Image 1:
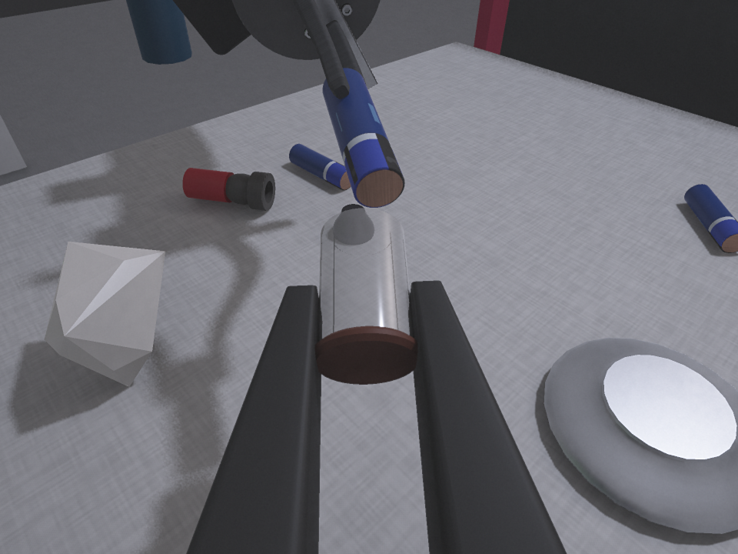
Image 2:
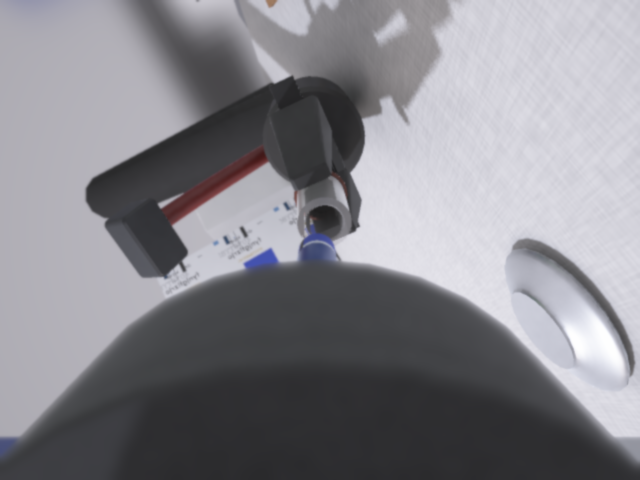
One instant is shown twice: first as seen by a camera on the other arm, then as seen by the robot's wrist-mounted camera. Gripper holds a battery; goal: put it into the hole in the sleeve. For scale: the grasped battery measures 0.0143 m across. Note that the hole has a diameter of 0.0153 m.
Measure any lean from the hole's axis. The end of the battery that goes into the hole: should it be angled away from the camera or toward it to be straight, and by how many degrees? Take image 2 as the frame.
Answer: Toward the camera, 11°
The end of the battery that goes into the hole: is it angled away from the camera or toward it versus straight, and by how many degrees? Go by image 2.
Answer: Away from the camera, 11°
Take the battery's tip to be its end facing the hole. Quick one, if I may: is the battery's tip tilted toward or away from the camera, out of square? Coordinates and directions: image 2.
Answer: Away
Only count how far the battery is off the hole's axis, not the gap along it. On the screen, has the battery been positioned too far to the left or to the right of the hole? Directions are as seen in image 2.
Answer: It has been positioned too far to the left.
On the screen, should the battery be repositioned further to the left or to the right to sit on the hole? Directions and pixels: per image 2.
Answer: It should be repositioned further to the right.
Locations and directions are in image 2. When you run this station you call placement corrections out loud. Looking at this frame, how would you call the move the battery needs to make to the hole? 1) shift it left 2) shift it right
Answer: 2
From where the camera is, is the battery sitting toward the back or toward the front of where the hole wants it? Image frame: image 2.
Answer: back
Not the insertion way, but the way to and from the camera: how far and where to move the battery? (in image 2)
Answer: 7 mm closer to the camera
